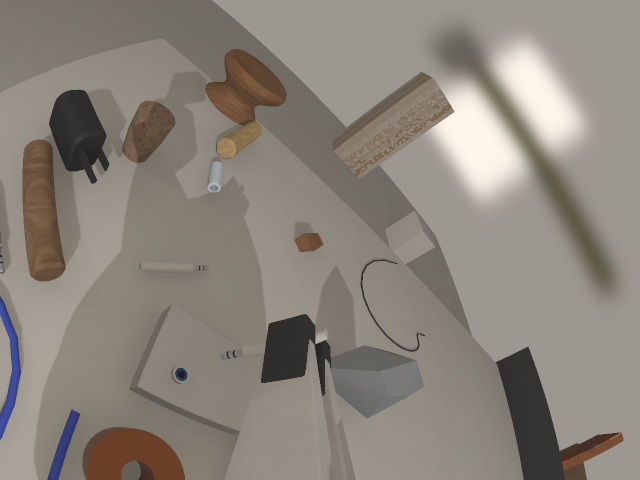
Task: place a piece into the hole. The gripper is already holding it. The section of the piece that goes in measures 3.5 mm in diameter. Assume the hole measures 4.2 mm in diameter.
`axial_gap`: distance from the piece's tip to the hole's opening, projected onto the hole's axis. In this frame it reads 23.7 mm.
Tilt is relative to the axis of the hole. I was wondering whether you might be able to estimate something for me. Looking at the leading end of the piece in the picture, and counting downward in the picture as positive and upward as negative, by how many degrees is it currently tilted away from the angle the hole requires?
-10°

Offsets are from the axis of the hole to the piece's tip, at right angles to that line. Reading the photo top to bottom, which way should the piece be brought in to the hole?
Toward the bottom

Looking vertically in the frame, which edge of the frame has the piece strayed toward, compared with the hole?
The top edge

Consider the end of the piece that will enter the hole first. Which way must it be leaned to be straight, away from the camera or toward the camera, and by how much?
Away from the camera, 17°

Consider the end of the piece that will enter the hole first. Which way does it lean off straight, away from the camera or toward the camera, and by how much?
Toward the camera, 17°

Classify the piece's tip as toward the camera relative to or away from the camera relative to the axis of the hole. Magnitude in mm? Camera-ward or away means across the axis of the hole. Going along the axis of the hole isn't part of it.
away, 12 mm

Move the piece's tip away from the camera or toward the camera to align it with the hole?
toward

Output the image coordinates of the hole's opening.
(181, 374)

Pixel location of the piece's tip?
(221, 356)

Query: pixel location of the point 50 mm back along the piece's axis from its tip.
(323, 334)

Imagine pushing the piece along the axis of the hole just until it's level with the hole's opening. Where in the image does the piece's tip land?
(198, 365)

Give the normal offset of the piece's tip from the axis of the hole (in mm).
12 mm
